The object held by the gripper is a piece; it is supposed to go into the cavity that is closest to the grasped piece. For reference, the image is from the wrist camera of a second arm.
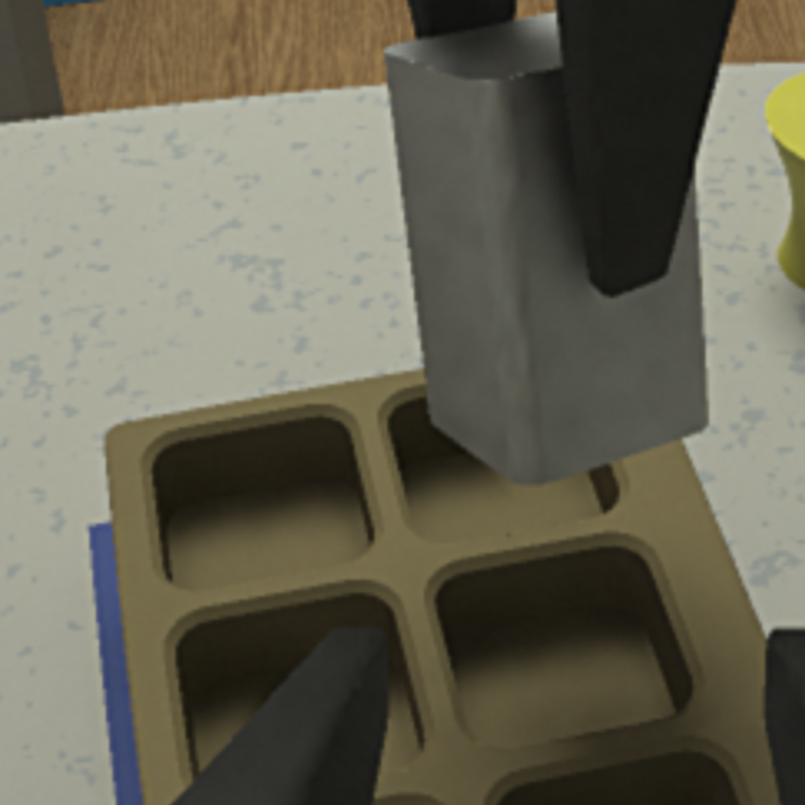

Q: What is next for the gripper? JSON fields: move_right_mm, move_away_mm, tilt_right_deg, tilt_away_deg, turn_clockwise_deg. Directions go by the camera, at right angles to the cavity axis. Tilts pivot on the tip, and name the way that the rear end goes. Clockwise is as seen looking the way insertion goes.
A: {"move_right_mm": -0.5, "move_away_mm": -13.9, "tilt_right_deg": 6, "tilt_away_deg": -19, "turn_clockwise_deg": 16}

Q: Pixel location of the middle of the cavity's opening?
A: (561, 636)

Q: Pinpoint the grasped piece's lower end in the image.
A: (567, 419)

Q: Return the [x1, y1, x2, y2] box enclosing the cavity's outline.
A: [426, 533, 704, 750]

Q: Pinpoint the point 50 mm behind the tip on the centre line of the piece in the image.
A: (542, 151)

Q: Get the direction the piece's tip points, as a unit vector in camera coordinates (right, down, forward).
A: [0.08, 0.86, 0.51]

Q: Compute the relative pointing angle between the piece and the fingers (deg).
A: 20 degrees

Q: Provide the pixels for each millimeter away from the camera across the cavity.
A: 4.0

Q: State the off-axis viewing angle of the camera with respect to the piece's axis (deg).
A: 65 degrees

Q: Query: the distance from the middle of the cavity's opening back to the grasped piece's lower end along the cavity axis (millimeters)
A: 44.7 mm

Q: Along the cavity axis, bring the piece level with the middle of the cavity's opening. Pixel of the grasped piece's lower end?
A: (564, 581)
